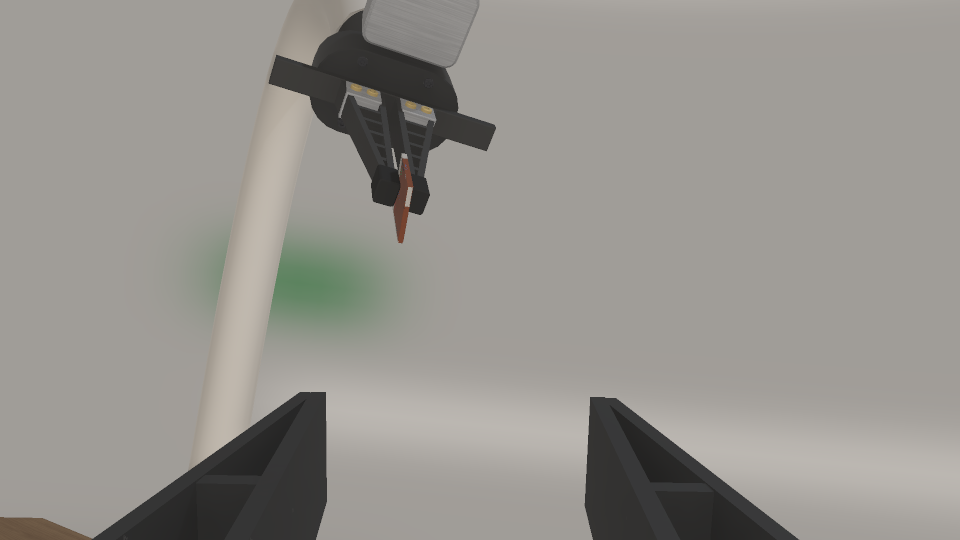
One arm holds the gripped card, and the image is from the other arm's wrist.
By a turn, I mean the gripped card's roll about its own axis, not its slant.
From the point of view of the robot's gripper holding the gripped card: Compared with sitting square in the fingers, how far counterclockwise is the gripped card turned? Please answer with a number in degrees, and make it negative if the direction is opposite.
-10
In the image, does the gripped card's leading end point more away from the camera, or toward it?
toward
